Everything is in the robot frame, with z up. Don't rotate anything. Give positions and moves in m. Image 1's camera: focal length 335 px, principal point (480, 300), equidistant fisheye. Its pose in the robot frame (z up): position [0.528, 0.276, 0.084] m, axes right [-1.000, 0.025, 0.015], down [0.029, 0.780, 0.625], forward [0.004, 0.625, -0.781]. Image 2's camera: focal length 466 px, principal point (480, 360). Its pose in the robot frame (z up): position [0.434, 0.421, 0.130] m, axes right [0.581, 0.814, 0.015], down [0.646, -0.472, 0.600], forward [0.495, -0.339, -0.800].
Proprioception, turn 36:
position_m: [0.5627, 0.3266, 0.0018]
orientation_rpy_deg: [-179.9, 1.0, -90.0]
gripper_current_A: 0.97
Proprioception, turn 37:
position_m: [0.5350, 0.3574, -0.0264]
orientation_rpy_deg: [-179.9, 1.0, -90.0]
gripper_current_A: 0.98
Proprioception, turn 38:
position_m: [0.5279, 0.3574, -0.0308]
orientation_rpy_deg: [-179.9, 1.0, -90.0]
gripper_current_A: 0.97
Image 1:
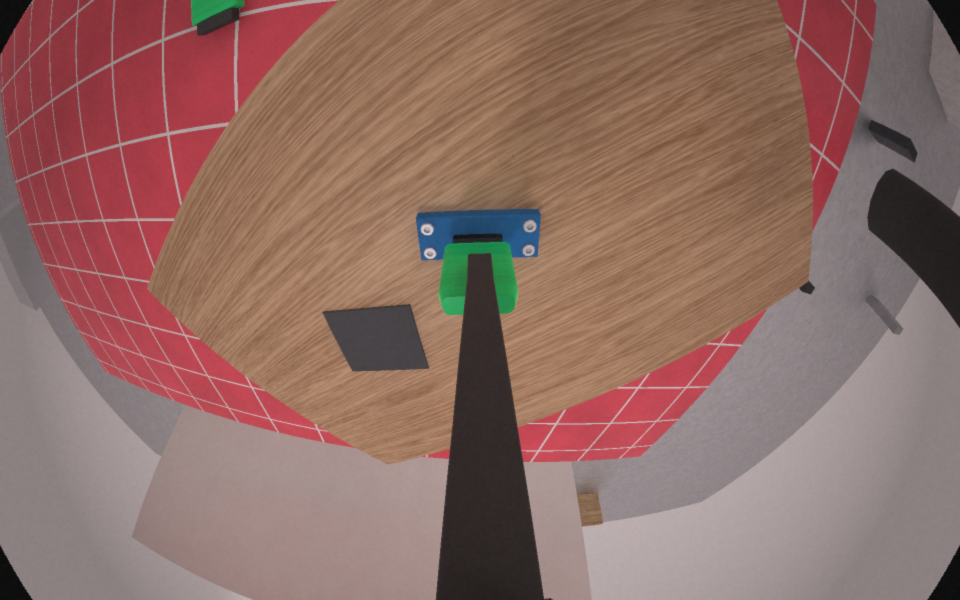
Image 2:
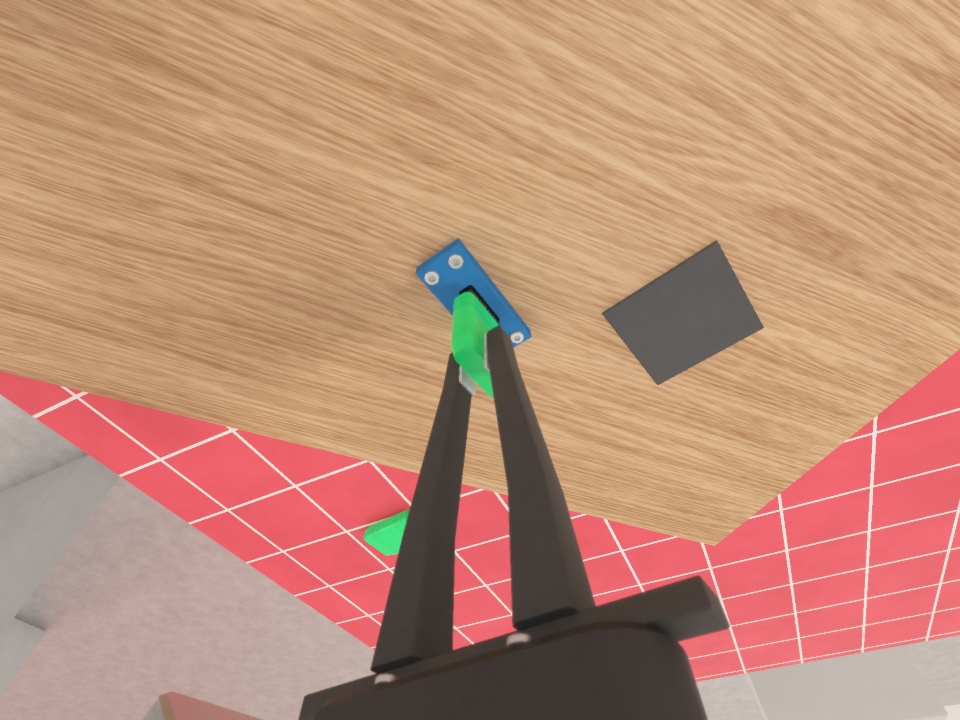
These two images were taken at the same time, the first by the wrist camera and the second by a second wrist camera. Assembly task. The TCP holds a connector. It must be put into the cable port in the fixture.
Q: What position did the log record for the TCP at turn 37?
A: [0.5350, 0.3574, -0.0264]
